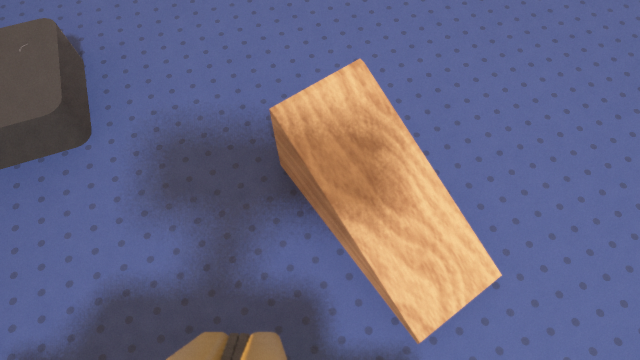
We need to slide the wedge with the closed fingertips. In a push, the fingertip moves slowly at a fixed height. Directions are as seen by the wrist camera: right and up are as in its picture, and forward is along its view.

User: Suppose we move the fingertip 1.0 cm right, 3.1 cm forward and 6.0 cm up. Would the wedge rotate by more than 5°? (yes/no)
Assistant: yes

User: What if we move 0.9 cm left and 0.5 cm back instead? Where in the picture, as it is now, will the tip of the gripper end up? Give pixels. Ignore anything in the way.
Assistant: [199, 352]

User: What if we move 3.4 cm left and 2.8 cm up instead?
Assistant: [106, 232]
